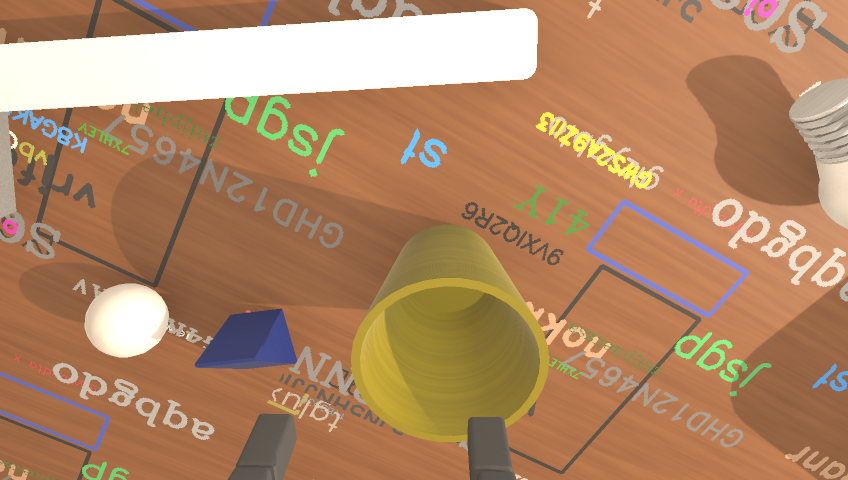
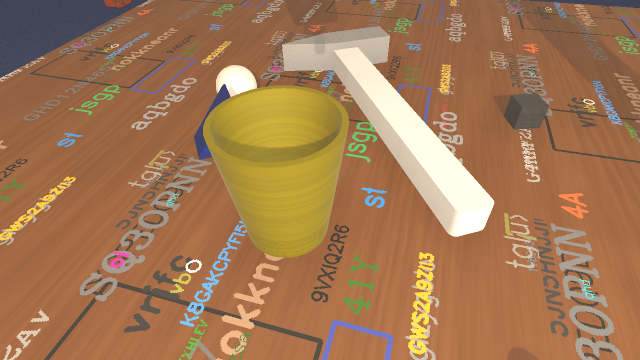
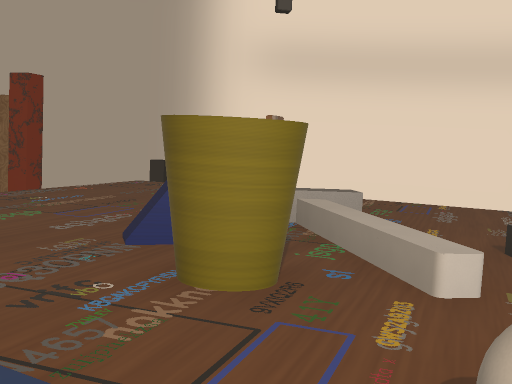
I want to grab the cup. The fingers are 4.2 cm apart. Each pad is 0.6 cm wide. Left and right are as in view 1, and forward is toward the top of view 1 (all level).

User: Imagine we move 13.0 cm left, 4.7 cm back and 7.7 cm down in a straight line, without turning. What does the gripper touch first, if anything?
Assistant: Nothing
